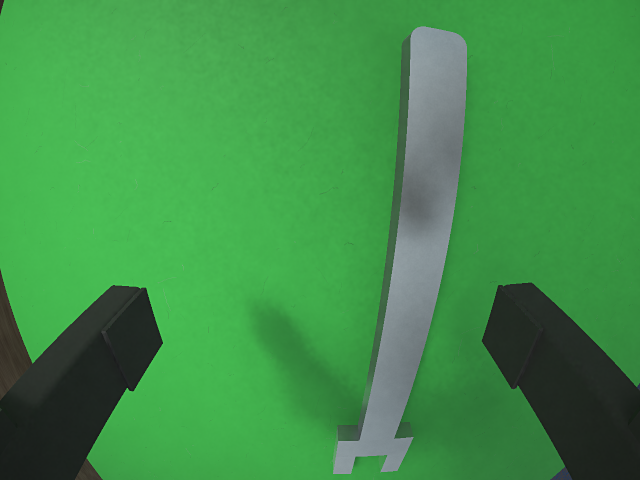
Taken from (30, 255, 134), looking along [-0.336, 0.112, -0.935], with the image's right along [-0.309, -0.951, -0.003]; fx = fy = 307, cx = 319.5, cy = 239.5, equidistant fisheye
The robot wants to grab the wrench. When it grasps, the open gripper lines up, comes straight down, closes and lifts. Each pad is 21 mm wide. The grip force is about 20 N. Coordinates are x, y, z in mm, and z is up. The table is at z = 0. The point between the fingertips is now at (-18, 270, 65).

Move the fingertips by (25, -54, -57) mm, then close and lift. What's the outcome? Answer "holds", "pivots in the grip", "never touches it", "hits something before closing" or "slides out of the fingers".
pivots in the grip

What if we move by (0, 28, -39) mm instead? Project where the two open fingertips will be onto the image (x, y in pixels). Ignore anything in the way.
(148, 279) and (380, 281)

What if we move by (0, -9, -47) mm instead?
(222, 249) and (458, 247)

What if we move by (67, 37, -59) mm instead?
(102, 144) and (308, 123)

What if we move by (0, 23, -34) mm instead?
(150, 282) and (396, 284)

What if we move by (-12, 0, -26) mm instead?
(200, 303) and (460, 301)

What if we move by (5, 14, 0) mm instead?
(117, 311) and (446, 317)

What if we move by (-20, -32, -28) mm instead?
(284, 300) and (525, 290)

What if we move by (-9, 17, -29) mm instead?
(167, 303) and (419, 305)
